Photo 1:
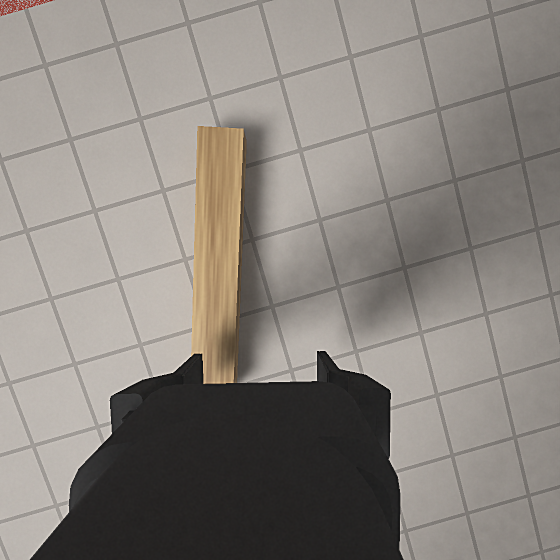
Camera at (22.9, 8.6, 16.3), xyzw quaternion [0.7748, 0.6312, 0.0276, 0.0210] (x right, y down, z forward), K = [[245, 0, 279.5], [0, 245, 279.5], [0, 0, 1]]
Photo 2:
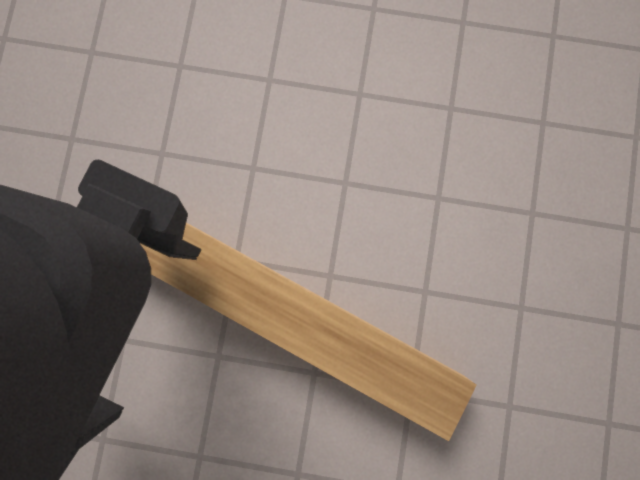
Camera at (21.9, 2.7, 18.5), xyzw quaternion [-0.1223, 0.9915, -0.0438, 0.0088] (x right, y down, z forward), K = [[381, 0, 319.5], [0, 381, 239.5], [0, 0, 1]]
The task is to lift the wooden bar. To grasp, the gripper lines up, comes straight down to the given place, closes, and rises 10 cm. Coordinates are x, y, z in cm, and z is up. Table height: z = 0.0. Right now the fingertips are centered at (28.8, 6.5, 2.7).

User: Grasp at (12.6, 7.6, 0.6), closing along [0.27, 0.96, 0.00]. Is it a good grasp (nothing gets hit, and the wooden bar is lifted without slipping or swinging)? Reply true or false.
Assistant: false
